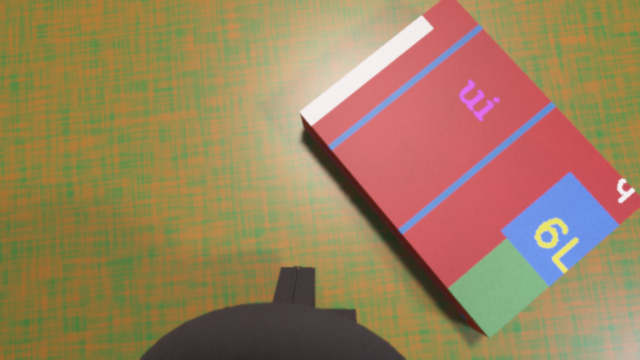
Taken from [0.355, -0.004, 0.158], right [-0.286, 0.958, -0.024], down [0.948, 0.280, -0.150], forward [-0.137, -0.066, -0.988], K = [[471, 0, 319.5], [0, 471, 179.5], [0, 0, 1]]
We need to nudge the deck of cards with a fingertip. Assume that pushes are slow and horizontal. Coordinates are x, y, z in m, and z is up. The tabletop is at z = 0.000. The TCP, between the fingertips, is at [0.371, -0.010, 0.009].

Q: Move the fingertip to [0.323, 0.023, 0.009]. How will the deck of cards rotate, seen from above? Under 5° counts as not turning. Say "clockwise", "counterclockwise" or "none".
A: none

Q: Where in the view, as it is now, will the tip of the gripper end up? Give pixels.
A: [441, 180]

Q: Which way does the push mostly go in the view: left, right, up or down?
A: right

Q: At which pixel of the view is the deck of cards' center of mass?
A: [460, 161]
